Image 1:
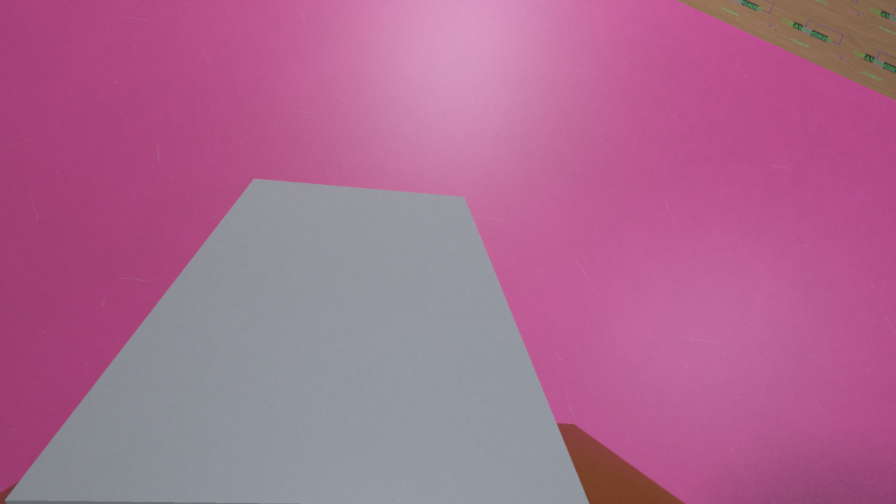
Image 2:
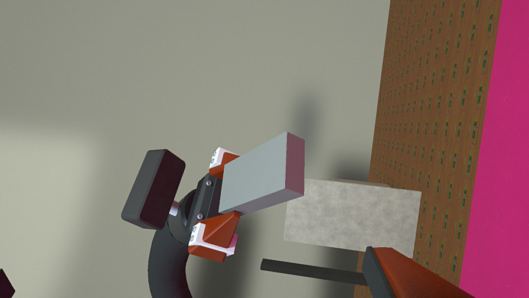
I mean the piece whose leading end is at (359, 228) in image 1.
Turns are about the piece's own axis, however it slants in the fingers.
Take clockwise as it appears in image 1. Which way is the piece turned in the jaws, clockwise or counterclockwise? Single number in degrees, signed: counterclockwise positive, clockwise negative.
-6

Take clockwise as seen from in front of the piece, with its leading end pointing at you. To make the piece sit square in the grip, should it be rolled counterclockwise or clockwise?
clockwise

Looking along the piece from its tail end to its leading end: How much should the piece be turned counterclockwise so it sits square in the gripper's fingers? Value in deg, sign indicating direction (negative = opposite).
6

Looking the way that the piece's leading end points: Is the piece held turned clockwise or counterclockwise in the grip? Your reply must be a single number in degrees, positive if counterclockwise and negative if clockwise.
-6
